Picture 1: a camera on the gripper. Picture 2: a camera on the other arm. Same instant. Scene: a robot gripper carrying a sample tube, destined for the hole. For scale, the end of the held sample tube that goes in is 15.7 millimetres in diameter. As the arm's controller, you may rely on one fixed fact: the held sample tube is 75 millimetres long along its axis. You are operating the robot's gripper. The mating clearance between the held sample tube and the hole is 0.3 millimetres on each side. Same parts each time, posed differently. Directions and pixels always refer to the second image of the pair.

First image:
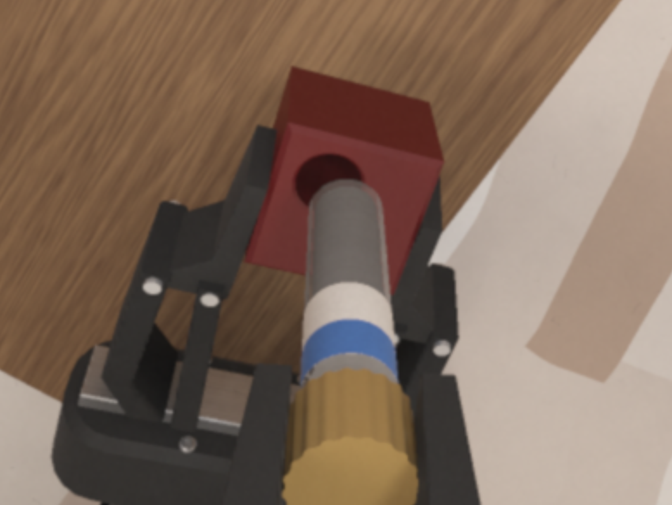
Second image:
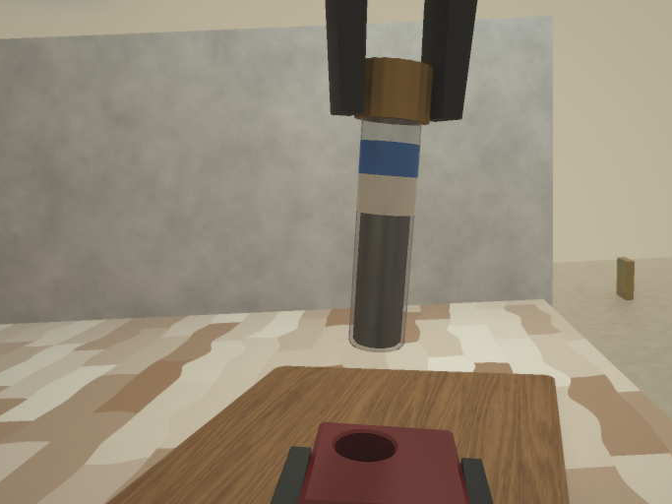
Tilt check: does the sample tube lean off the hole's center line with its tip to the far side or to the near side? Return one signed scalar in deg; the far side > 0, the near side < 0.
0
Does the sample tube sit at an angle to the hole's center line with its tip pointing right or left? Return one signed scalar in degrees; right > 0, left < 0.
1
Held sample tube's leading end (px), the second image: [376, 344]

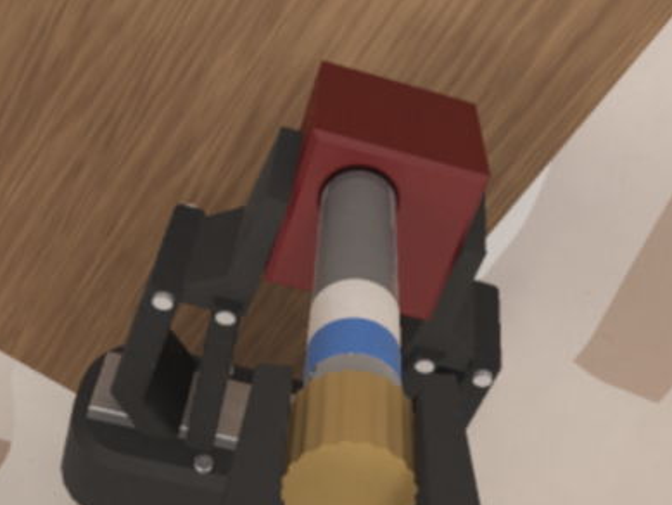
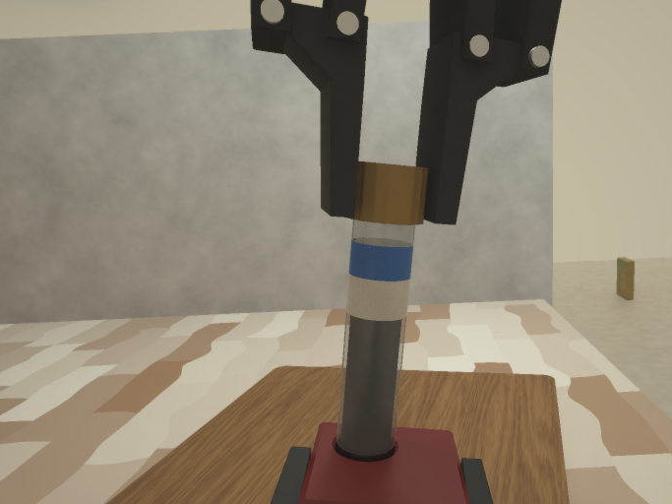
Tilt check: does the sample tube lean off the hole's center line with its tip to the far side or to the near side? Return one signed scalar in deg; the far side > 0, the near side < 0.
0
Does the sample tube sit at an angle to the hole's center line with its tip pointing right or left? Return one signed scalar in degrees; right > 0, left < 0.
0
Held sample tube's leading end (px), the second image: [365, 443]

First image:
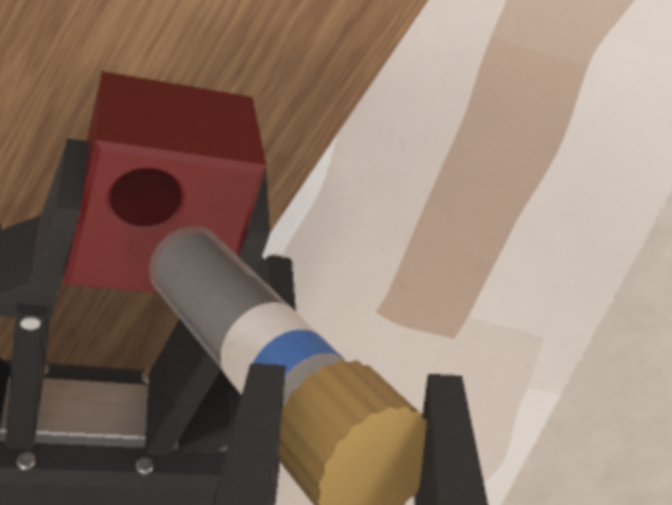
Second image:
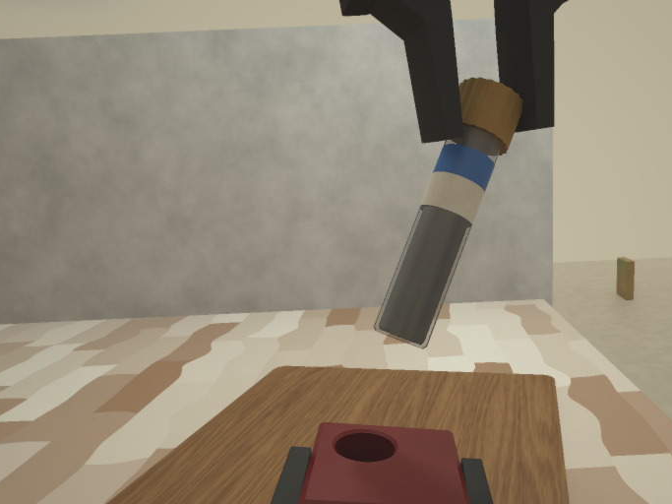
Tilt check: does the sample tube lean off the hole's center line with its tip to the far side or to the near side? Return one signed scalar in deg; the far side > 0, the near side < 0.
-16
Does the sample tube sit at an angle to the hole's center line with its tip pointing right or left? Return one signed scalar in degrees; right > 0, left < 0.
-16
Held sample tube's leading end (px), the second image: [398, 339]

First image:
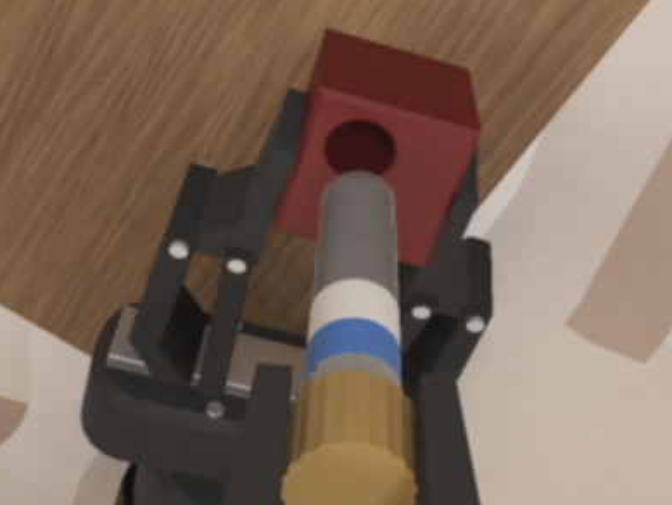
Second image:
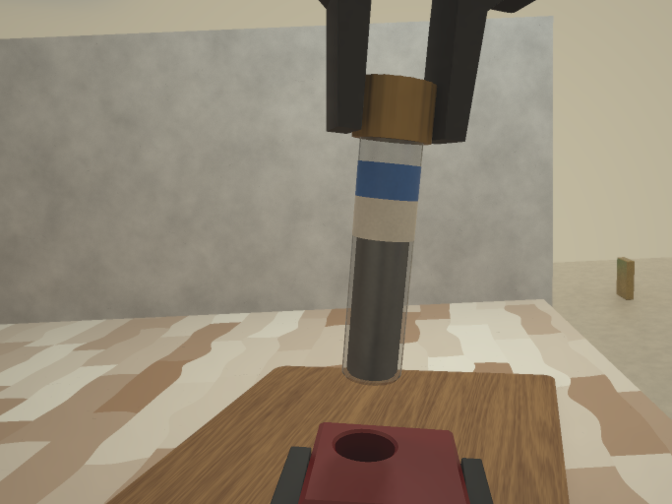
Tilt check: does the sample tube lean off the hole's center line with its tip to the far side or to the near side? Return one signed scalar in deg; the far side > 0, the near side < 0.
0
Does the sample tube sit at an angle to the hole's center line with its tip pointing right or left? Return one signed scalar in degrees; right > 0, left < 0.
0
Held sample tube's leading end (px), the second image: [371, 375]
